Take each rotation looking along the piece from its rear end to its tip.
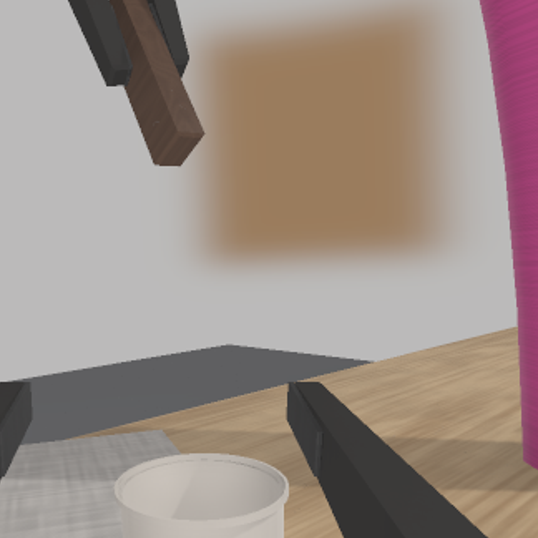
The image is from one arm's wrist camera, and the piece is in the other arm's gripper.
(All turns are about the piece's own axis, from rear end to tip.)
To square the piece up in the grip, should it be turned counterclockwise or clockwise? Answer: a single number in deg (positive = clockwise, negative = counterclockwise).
16

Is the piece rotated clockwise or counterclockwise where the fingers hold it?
Counterclockwise
